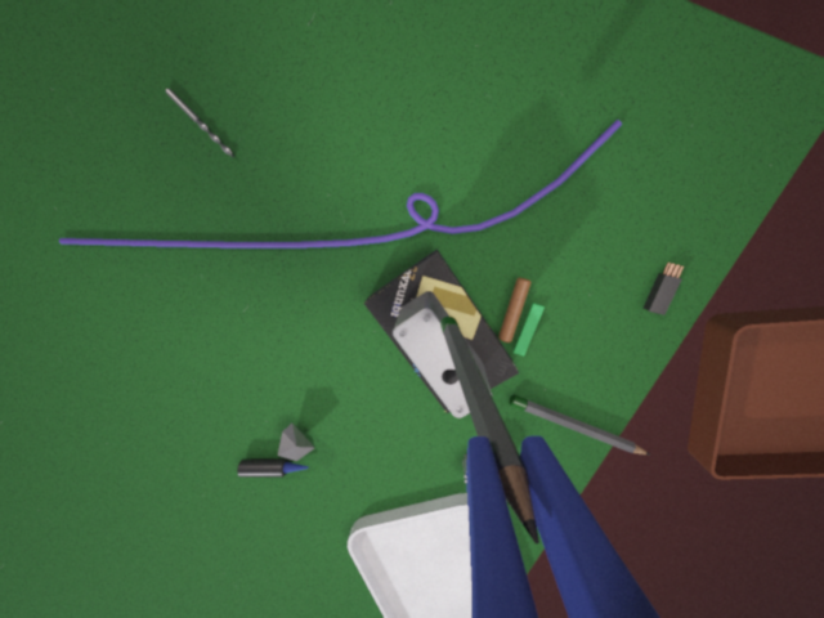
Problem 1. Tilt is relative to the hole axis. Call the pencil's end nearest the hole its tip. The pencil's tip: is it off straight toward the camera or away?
Toward, by 3°.
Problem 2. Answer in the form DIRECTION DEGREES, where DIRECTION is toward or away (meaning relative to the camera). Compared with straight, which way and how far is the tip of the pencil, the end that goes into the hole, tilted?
toward 3
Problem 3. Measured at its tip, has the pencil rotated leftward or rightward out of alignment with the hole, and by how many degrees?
Leftward, 6°
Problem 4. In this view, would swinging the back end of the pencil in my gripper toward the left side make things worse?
No
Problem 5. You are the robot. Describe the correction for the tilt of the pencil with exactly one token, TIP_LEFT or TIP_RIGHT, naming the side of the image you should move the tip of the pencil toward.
TIP_RIGHT
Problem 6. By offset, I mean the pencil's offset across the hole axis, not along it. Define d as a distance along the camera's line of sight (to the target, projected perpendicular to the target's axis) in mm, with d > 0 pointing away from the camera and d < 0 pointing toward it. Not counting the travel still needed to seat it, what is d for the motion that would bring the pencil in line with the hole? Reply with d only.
36.8
